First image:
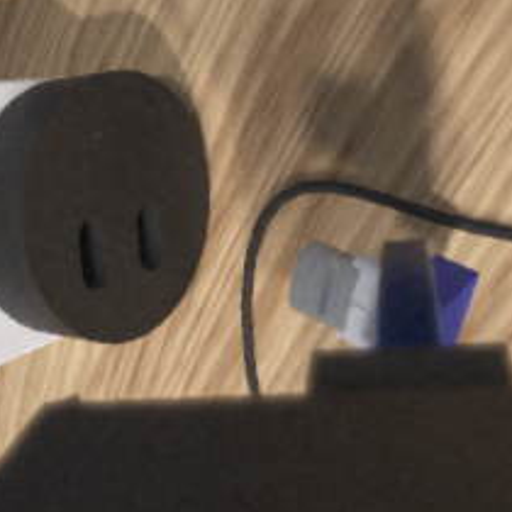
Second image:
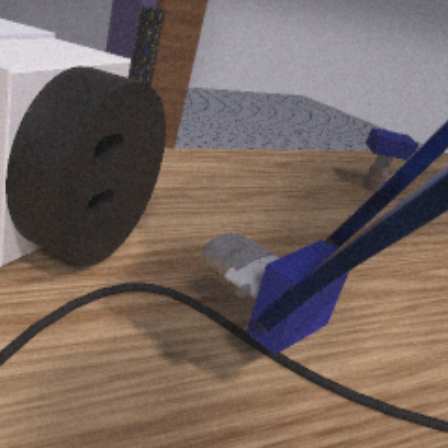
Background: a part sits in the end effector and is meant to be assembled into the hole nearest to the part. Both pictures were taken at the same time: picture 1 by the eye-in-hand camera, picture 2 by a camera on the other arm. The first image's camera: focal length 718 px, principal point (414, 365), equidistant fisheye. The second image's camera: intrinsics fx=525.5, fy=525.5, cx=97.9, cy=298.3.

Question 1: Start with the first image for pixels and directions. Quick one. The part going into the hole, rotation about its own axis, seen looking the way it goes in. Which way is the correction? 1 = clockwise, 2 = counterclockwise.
1
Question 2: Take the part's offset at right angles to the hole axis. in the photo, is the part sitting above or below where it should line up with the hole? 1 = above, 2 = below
2
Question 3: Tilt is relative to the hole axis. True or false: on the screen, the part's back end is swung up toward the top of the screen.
False
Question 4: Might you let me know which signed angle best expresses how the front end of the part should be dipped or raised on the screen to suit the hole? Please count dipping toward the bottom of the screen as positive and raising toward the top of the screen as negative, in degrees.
+18°
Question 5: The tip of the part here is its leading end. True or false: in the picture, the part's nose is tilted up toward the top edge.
True
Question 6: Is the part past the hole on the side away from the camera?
No
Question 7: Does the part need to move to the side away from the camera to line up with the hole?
Yes
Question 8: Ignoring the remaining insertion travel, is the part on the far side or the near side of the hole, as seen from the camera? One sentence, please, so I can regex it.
It is on the near side.
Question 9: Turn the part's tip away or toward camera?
away
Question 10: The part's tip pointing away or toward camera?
toward
